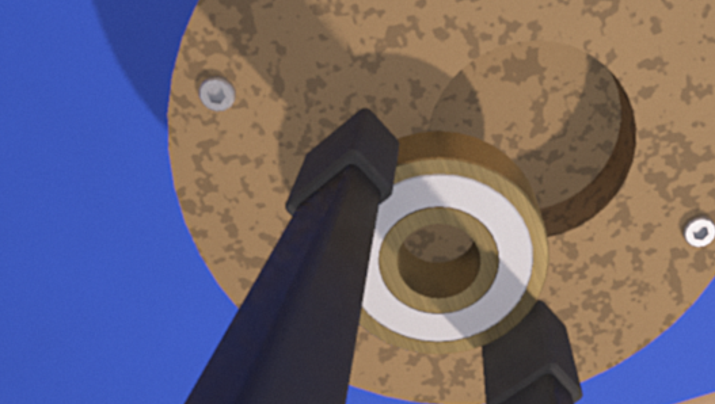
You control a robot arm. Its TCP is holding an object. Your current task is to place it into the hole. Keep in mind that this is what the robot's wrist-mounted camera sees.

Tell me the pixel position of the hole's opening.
(531, 145)
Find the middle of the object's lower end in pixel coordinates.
(438, 228)
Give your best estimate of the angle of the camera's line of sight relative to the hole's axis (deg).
20 degrees
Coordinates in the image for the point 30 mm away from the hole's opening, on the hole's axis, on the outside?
(556, 217)
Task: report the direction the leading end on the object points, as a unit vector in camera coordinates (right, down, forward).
[-0.02, -0.41, 0.91]
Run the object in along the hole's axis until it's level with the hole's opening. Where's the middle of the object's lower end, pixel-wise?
(437, 221)
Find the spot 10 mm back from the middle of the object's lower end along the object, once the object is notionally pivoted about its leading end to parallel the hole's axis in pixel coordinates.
(438, 253)
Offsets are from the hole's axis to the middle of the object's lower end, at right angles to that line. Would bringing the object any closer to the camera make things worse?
No
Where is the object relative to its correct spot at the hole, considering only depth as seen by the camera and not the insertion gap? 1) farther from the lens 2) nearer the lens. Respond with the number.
1
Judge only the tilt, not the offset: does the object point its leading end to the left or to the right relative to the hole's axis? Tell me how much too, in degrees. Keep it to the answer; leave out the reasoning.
0 degrees
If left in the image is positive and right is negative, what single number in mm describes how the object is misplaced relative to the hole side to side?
+18.2 mm
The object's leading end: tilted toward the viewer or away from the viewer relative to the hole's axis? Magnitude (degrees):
0 degrees
